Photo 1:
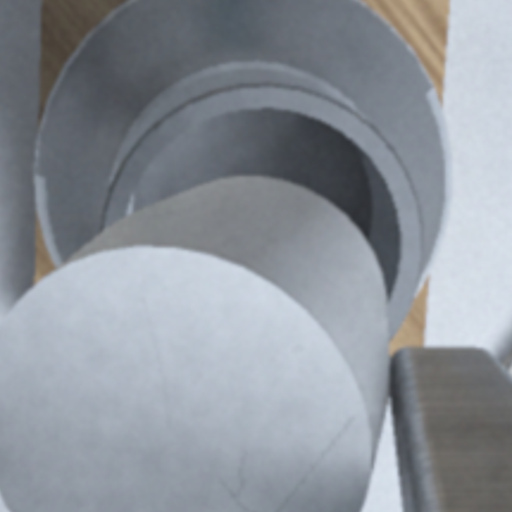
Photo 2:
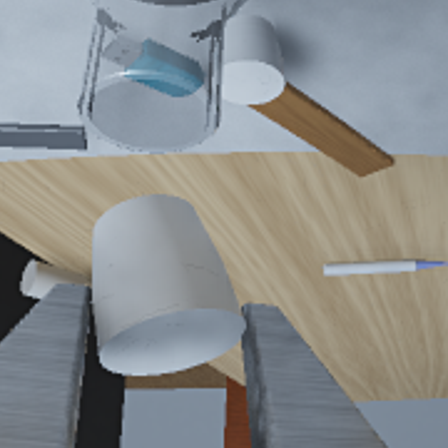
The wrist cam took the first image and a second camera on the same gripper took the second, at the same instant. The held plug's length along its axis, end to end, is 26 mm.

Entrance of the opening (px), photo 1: (262, 248)
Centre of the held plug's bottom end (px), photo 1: (257, 302)
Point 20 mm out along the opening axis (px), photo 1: (272, 285)
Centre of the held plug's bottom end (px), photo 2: (145, 226)
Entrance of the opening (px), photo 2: (148, 116)
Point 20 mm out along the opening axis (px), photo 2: (140, 198)
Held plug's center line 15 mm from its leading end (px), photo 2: (161, 293)
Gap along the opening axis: 26.3 mm
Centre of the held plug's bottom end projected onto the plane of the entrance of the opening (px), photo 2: (155, 116)
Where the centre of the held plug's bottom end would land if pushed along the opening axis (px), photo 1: (246, 250)
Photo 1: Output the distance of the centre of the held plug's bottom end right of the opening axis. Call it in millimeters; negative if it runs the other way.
-1.5
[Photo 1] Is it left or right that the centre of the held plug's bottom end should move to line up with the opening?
Right
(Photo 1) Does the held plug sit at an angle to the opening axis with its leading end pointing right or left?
Right
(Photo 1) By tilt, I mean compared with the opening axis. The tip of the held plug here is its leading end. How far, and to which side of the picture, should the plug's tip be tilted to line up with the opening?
15° to the left
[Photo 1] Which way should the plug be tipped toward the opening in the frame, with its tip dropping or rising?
dropping
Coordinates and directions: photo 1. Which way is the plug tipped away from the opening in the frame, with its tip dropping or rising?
rising
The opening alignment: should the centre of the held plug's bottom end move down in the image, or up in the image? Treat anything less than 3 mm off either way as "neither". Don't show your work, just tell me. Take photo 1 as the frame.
neither
